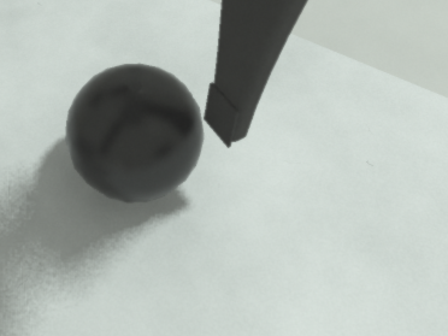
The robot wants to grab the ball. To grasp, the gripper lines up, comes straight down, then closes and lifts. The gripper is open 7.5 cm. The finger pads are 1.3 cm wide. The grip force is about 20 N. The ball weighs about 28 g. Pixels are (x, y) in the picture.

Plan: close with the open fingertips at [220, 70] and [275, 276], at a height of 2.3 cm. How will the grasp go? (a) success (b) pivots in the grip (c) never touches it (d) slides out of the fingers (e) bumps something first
c
